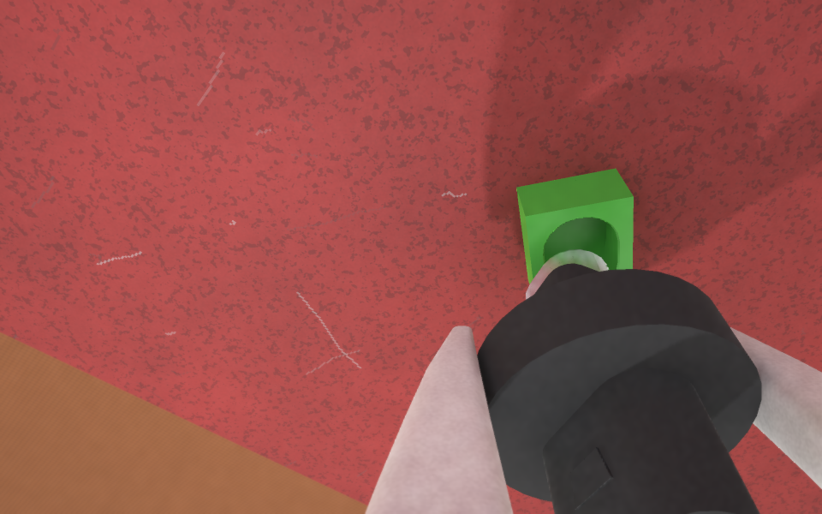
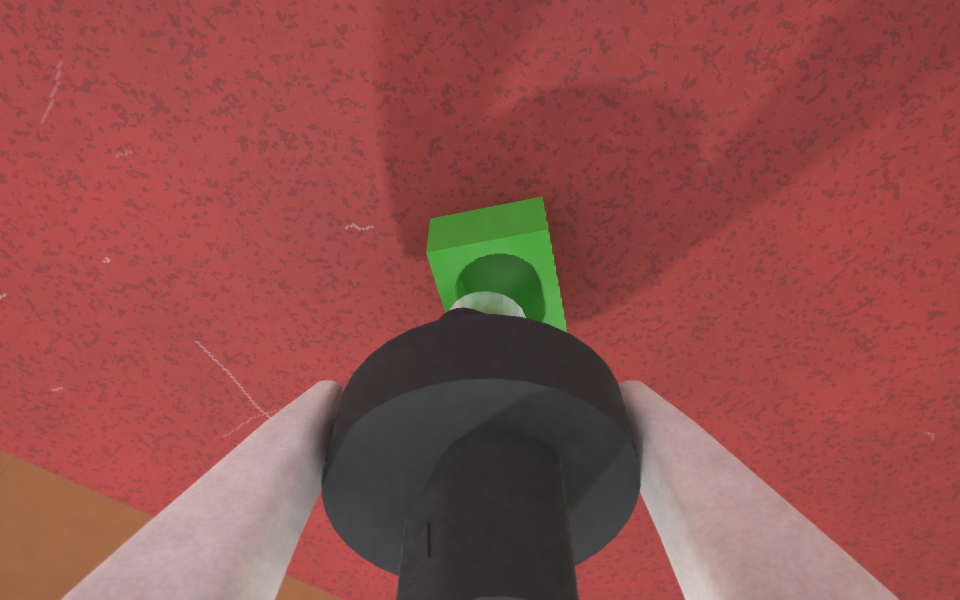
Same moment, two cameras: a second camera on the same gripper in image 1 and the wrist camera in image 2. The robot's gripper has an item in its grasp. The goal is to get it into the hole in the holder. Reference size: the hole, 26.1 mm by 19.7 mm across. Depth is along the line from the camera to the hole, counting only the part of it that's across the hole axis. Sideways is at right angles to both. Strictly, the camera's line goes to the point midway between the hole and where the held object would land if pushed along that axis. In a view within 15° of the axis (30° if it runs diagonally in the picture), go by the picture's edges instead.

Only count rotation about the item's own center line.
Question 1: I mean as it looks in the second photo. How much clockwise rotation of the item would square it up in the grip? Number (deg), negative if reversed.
-23
